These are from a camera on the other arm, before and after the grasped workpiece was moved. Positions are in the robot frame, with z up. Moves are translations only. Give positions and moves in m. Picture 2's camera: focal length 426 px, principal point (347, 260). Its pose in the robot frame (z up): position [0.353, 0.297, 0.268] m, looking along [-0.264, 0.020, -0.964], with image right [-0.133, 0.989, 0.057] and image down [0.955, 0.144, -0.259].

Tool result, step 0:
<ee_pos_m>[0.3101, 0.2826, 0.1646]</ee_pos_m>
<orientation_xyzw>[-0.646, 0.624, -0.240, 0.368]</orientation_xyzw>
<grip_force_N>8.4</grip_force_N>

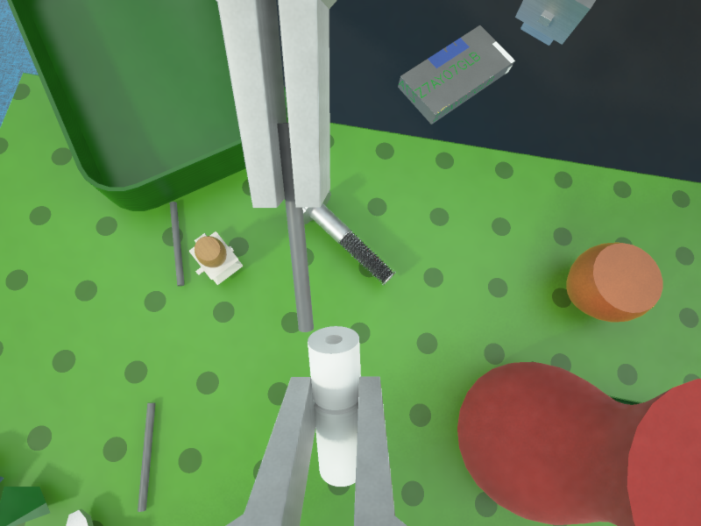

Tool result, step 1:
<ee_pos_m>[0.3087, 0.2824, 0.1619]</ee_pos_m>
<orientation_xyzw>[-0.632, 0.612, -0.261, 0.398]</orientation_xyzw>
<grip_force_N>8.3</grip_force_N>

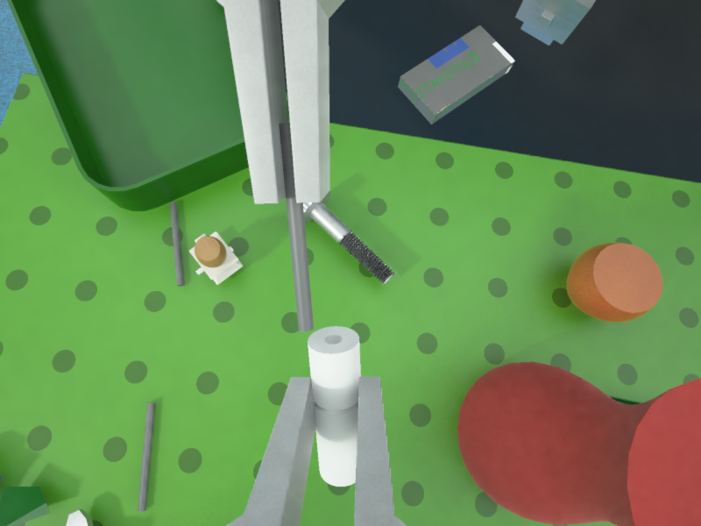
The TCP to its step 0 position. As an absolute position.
[0.3101, 0.2826, 0.1646]
